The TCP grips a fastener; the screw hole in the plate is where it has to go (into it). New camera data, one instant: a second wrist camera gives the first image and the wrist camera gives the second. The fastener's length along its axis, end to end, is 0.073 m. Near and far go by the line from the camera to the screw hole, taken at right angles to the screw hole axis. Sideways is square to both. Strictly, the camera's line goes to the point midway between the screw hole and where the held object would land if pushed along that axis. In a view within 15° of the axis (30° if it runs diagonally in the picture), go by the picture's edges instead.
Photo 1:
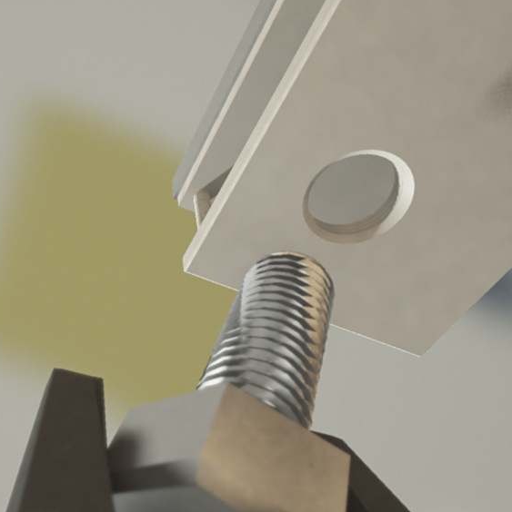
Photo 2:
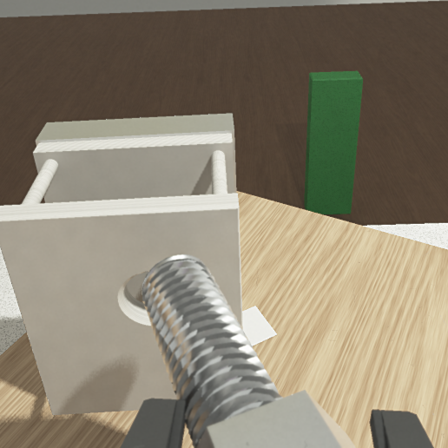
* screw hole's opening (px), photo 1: (357, 199)
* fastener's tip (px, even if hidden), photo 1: (288, 286)
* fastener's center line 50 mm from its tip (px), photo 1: (241, 438)
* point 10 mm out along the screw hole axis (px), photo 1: (371, 219)
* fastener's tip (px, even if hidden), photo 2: (175, 283)
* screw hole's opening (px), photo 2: (155, 299)
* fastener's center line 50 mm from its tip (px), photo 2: (244, 435)
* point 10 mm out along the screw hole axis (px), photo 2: (152, 323)
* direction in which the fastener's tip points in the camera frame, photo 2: [-0.35, -0.33, 0.87]
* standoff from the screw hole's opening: 14.7 mm
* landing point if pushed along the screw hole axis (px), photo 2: (177, 248)
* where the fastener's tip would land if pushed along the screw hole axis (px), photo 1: (276, 254)

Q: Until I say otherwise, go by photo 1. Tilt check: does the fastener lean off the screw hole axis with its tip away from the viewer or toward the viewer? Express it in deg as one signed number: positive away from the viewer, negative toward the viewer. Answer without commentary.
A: 12

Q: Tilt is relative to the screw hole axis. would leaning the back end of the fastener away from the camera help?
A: yes

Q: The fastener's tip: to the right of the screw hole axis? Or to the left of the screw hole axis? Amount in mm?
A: left, 21.6 mm

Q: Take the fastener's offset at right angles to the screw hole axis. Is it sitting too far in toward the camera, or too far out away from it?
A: Too far out away from it

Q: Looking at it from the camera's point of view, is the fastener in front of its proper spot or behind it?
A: behind

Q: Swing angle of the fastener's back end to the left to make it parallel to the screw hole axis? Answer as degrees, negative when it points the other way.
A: -15

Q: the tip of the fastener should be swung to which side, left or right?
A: left

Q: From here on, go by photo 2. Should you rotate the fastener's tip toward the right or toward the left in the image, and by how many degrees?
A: Toward the right, 18°

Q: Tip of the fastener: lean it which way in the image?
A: Right

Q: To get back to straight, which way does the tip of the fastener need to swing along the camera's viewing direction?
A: Toward the camera

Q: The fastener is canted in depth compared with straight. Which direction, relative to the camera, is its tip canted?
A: Away from the camera
